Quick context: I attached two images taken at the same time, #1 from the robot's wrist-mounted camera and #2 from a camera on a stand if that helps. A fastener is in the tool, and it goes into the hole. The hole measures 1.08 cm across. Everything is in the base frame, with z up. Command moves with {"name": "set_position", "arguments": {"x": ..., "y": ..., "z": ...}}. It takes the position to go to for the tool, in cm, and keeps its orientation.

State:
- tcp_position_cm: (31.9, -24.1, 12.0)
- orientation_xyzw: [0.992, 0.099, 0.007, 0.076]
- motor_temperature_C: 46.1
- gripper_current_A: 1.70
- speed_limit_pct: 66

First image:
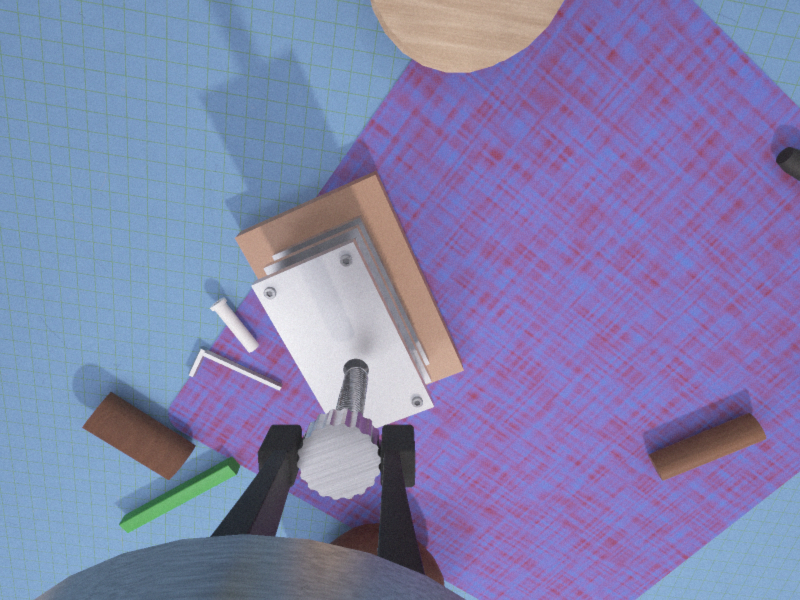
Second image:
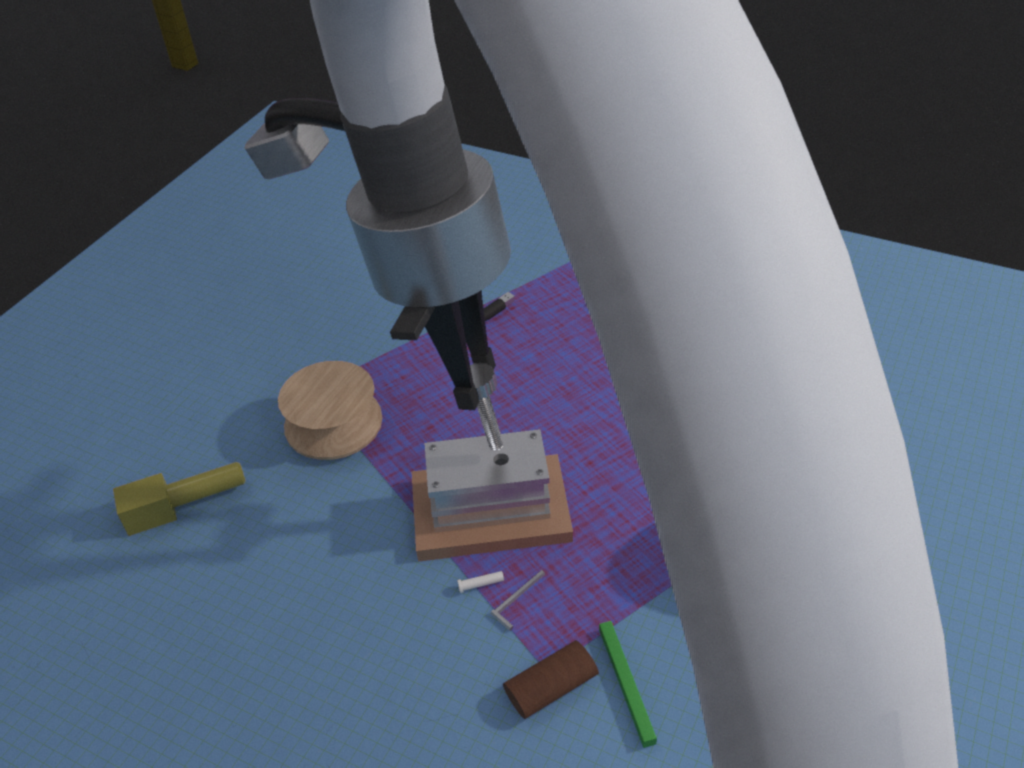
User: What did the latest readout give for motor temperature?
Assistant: 46.1 C
